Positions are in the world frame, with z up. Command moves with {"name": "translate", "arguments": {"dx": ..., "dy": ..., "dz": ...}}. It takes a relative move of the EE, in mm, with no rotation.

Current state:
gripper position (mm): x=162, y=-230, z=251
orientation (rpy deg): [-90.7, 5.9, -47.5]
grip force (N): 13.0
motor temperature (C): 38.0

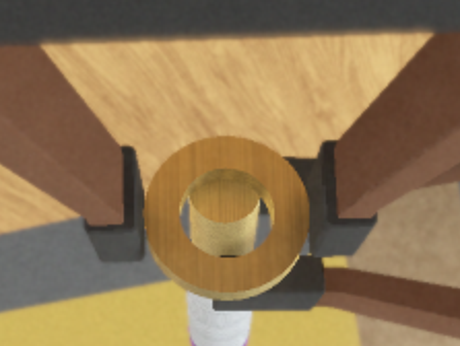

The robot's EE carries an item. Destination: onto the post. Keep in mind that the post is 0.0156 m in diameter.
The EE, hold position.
{"name": "translate", "arguments": {"dx": 0, "dy": 0, "dz": 0}}
